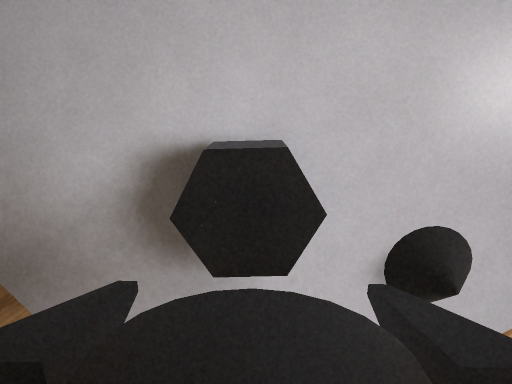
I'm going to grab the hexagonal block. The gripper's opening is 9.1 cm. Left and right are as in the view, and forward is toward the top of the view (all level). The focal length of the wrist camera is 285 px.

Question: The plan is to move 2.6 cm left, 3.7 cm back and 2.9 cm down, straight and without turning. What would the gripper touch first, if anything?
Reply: Nothing

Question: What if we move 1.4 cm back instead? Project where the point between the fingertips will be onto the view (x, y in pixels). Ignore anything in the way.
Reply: [253, 317]

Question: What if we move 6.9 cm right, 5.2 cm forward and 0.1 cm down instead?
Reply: [449, 157]
